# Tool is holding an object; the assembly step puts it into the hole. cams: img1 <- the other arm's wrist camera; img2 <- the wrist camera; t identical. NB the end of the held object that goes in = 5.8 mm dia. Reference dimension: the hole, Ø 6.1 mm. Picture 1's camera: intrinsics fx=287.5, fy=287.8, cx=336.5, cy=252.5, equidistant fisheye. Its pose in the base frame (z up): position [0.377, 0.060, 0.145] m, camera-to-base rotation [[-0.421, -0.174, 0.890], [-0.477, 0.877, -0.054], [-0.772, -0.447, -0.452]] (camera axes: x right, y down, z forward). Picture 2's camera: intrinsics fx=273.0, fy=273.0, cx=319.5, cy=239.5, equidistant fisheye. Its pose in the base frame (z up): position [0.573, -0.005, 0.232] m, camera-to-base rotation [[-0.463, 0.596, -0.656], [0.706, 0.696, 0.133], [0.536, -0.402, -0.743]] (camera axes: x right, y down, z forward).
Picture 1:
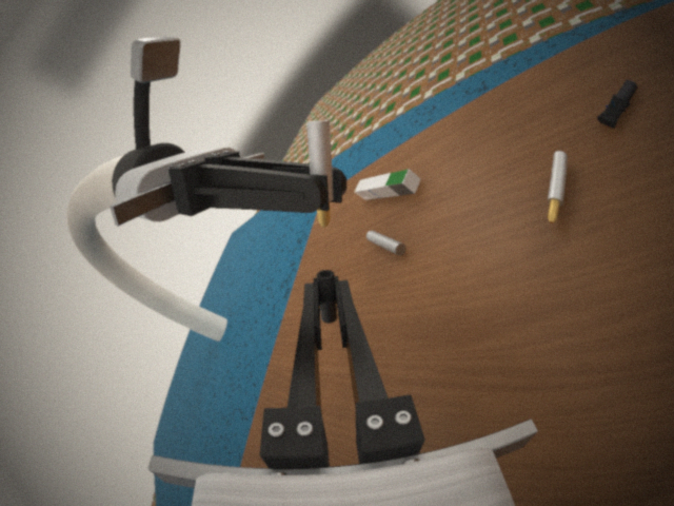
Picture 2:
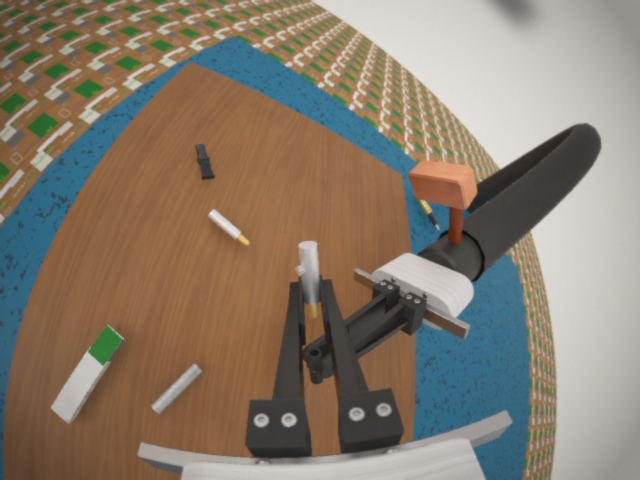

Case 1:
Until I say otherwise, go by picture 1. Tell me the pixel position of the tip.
(324, 225)
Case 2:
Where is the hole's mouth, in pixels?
(325, 273)
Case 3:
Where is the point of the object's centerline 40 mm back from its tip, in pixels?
(319, 138)
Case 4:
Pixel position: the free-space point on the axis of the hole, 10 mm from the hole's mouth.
(324, 256)
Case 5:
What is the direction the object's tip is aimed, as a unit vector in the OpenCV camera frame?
[0.04, 0.88, 0.48]
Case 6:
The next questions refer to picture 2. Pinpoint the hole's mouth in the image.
(314, 352)
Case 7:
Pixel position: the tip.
(313, 317)
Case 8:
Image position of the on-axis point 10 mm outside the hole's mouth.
(313, 342)
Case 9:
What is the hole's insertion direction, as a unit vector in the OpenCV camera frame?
[0.05, 0.91, 0.42]
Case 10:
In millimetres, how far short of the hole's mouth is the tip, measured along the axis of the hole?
28 mm
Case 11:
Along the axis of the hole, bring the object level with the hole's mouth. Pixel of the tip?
(316, 349)
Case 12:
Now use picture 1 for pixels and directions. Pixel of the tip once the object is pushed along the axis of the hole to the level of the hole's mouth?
(328, 276)
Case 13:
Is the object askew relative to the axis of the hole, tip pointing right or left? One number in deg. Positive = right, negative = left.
-1
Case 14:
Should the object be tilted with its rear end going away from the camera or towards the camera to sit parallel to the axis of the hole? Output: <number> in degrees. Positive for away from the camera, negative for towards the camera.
+1
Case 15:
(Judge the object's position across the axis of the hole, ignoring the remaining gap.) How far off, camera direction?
3 mm too close to the camera.
